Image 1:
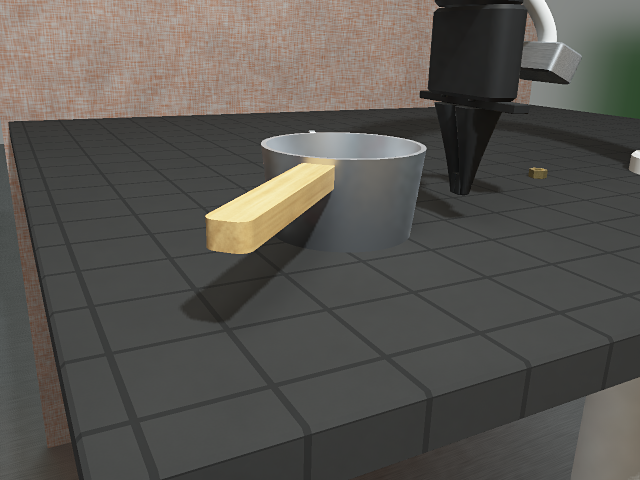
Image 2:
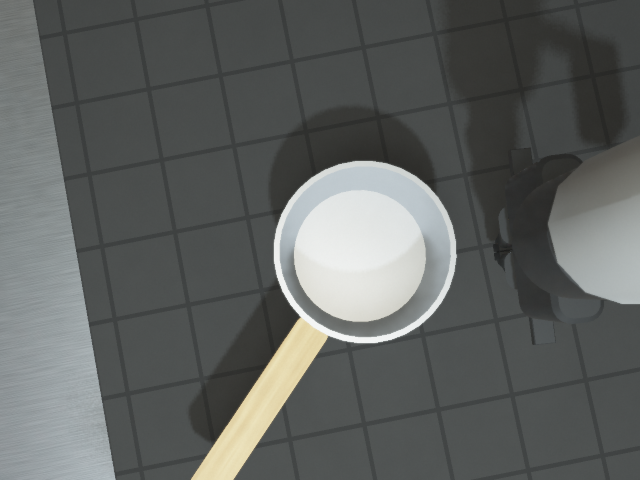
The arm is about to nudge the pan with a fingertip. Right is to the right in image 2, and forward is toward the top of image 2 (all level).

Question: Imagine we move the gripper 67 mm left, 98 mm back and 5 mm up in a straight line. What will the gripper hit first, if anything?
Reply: Nothing
